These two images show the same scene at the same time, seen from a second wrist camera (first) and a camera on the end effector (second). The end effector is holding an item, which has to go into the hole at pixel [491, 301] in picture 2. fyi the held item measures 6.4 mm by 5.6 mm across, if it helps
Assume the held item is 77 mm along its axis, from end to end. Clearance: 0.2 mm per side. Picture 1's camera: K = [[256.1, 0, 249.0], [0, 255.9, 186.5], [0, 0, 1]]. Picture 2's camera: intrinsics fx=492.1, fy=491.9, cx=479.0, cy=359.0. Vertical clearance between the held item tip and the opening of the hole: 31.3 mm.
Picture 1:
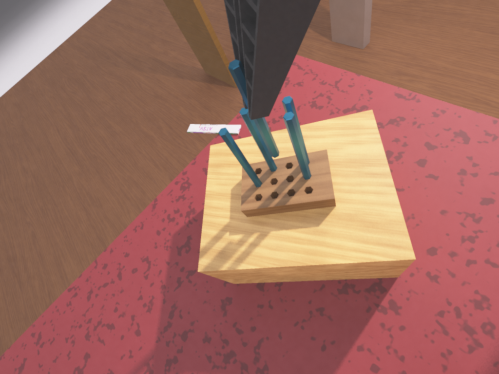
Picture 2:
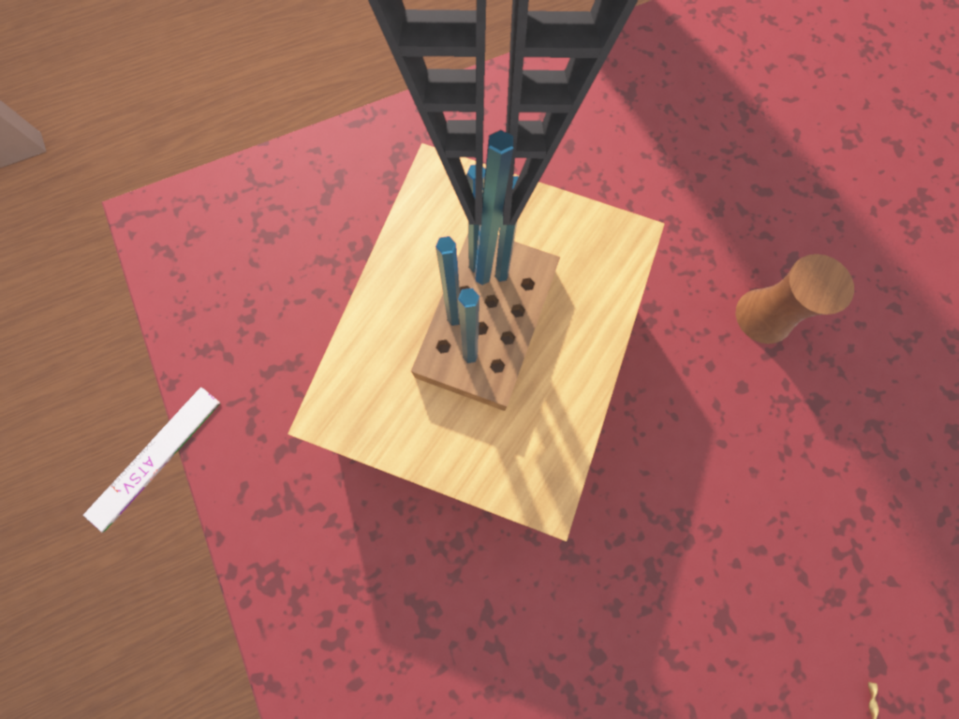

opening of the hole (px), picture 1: (290, 178)
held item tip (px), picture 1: (275, 154)
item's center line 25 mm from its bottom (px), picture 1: (265, 133)
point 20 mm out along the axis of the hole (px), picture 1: (284, 165)
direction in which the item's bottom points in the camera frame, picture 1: [0.32, 0.41, 0.85]
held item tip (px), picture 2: (482, 277)
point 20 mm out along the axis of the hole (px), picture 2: (493, 283)
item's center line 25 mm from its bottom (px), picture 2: (486, 247)
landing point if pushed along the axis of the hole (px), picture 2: (481, 306)
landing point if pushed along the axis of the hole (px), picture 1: (285, 175)

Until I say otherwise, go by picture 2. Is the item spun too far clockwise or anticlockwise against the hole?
anticlockwise

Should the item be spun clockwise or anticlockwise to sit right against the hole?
clockwise

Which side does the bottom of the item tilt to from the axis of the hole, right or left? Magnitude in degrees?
left, 2°

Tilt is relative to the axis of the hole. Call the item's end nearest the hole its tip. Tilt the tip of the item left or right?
Right

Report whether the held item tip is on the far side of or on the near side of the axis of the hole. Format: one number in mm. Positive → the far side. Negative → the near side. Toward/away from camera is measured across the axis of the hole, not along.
-3

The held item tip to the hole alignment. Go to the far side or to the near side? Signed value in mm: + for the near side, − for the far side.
-3

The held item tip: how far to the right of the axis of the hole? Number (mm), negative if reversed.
-4

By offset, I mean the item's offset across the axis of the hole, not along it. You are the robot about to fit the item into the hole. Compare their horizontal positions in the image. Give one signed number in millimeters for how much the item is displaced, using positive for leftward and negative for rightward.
+4 mm
